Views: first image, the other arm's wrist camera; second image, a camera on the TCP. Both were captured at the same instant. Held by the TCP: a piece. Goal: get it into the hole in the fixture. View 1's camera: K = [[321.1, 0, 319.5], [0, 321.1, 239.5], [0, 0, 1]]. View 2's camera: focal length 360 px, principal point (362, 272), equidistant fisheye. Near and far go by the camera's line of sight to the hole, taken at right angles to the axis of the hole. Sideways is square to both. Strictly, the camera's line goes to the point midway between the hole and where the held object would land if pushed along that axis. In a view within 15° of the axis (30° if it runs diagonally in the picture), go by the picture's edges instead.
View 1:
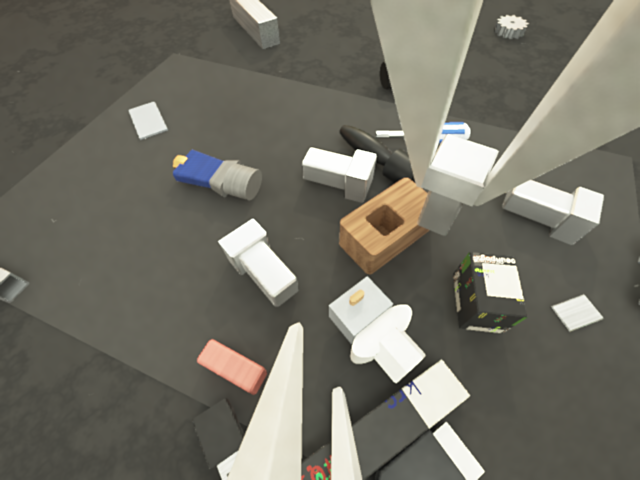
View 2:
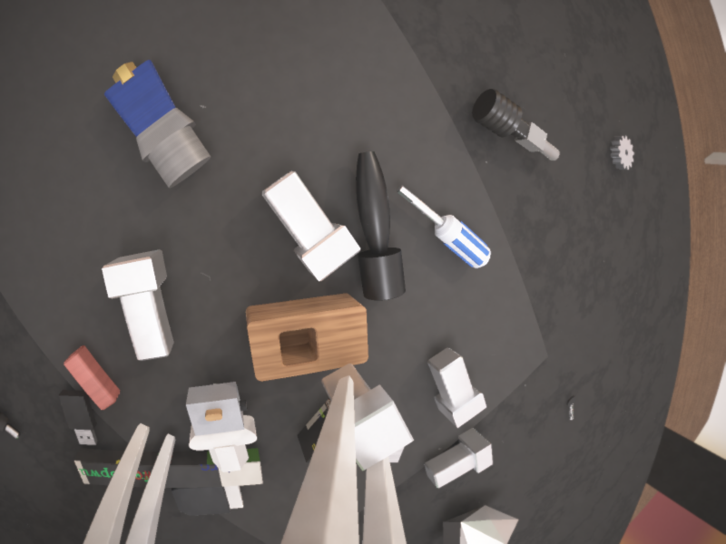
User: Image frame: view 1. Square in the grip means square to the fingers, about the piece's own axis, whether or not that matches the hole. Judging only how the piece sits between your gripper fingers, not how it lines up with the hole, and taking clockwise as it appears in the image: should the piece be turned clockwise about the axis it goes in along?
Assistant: No

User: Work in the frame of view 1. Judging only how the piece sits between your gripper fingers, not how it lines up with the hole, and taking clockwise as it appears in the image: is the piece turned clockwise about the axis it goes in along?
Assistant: Yes

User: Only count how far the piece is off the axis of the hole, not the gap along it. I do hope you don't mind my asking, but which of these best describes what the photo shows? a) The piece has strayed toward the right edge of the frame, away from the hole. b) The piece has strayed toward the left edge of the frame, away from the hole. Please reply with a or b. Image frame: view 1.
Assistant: a

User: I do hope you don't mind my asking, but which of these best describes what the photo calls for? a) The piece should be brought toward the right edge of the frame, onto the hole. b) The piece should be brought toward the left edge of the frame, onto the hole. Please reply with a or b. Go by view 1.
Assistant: b

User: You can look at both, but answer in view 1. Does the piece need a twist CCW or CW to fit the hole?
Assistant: It needs a 22° twist CW.

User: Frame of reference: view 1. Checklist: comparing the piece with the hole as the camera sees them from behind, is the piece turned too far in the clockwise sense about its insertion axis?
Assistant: No

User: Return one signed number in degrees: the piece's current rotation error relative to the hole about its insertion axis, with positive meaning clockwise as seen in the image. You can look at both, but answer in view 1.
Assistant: -22
